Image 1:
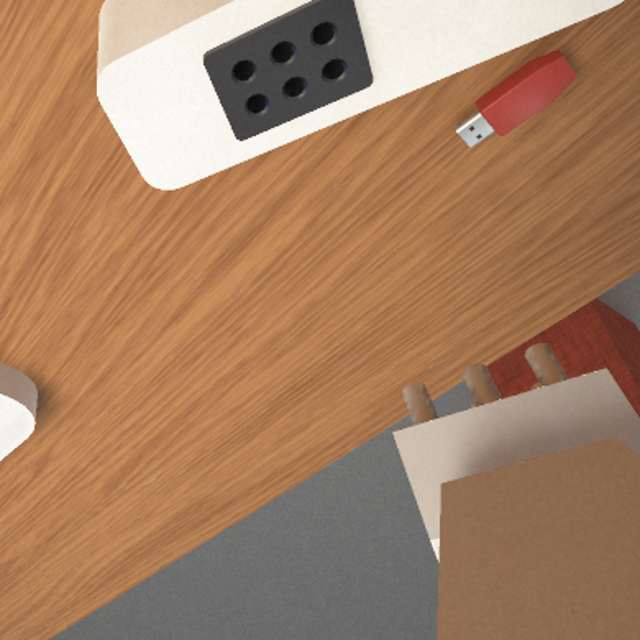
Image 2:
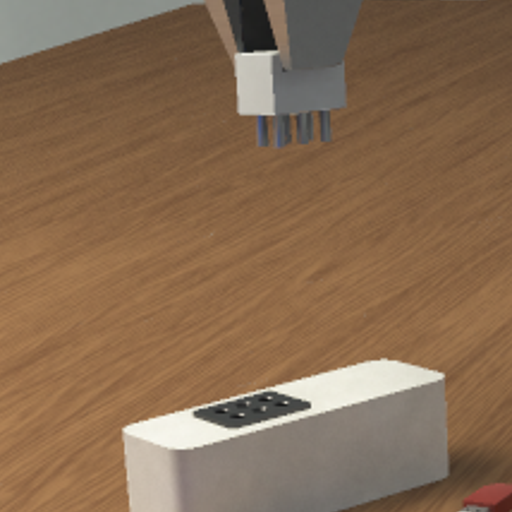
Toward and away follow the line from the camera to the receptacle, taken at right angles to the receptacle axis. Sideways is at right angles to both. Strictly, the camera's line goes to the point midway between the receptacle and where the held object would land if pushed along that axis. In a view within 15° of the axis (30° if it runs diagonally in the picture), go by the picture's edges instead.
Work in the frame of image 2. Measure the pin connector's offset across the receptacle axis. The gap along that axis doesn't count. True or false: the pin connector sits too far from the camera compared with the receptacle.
False
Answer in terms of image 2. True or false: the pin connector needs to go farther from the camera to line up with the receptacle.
True
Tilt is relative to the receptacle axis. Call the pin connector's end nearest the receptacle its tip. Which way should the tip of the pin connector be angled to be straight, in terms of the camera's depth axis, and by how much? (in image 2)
Away from the camera, 5.0°
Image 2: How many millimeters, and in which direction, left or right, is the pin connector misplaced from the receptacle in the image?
17 mm, right
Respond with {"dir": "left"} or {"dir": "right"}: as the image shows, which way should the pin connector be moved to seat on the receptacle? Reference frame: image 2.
{"dir": "left"}
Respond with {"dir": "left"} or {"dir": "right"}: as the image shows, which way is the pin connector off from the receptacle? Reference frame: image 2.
{"dir": "right"}
